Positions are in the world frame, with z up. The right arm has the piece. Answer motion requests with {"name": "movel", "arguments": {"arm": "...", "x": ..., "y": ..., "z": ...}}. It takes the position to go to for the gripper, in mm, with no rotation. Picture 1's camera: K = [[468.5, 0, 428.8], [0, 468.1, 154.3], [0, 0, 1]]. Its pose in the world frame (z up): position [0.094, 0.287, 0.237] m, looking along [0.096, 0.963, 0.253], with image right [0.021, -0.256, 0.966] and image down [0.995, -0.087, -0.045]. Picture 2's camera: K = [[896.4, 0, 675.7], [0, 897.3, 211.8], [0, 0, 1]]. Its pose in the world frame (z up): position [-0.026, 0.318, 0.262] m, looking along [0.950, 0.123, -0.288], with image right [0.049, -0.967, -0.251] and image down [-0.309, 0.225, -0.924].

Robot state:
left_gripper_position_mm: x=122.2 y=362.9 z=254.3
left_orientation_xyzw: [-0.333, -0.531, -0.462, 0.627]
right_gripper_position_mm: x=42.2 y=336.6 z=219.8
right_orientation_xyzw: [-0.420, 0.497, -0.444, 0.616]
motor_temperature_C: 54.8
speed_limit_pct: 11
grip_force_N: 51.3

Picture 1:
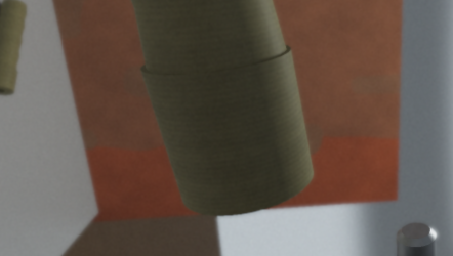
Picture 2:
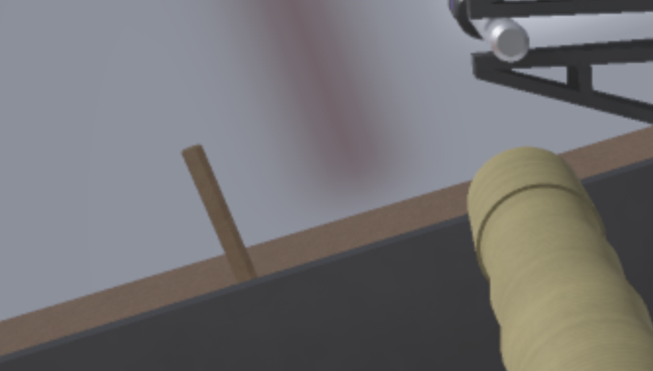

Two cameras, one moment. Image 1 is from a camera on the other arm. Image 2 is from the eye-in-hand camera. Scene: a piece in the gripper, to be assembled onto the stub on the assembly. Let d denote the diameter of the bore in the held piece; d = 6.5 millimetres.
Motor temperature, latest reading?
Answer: 54.8 C
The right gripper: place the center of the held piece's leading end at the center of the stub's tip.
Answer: {"name": "movel", "arguments": {"arm": "right", "x": 50.1, "y": 333.5, "z": 242.9}}
